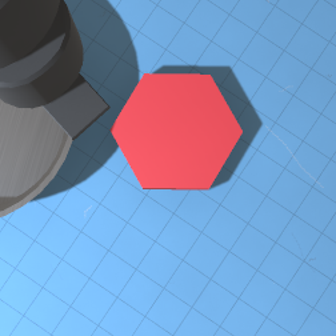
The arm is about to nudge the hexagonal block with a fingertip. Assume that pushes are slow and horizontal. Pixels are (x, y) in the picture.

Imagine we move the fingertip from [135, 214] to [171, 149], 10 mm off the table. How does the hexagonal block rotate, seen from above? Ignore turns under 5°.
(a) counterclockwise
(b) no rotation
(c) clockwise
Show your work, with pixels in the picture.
In the picture, it goes mostly up.
The center of mass is at [176, 132].
The push's line passes through the center of mass.
Pushing up, through the center of mass, slides it with almost no turn.
Answer: b
